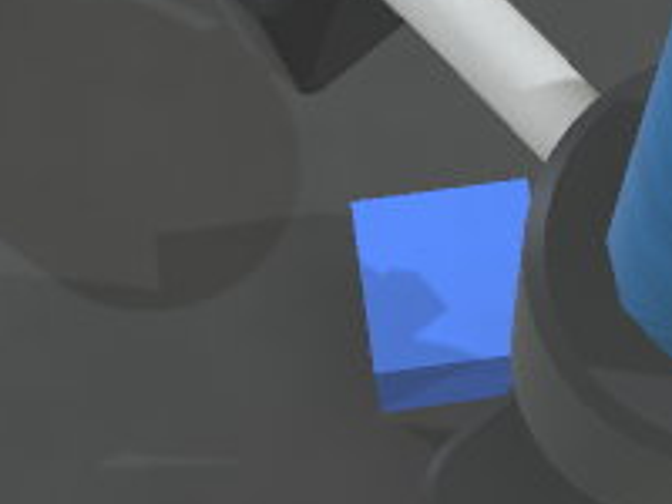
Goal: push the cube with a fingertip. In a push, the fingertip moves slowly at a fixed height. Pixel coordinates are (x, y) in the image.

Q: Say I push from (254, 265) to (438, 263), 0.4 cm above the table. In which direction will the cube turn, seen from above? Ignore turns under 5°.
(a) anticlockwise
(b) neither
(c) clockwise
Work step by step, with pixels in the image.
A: In the image, it goes mostly right.
The center of mass is at (451, 300). Projected to the push's height, it's at (451, 319).
The push's line passes above the center of mass.
Pushing right, above the center of mass, turns it clockwise.
Answer: c
